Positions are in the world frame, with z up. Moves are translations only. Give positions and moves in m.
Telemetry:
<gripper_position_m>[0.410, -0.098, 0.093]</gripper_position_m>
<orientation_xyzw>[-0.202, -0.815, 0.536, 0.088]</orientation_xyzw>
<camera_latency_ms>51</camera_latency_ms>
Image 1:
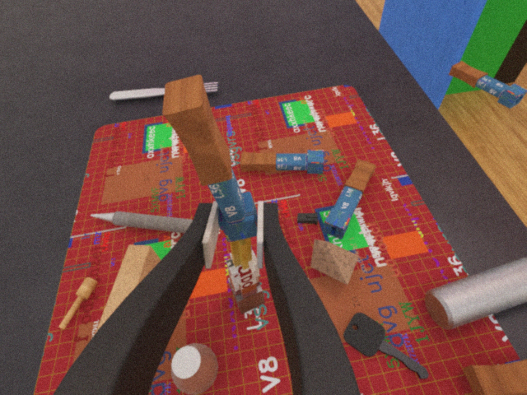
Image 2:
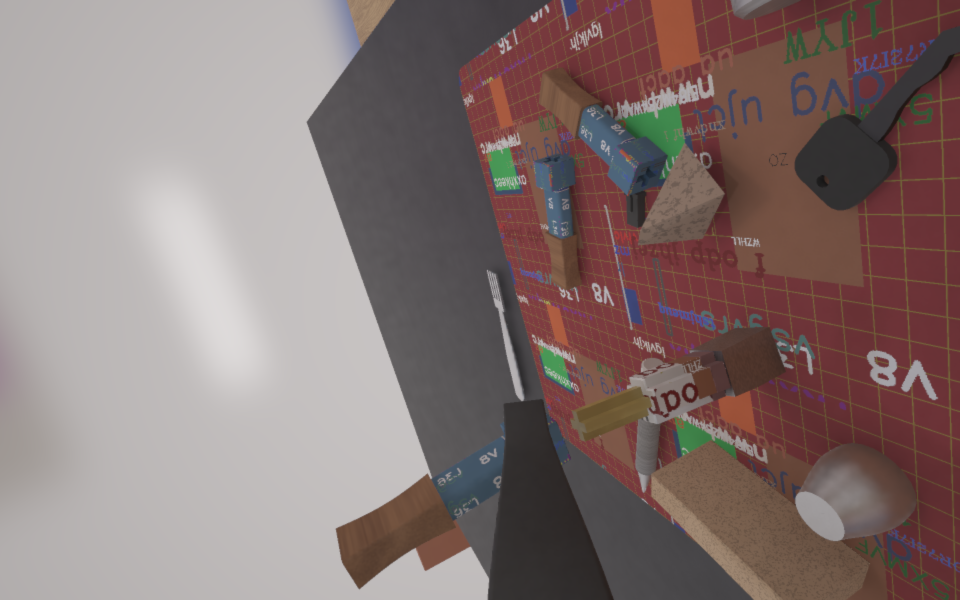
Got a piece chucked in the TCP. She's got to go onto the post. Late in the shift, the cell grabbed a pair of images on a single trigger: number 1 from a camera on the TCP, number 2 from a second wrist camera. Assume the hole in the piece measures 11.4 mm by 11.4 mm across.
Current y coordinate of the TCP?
-0.098

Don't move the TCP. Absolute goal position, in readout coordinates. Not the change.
[0.410, -0.098, 0.093]
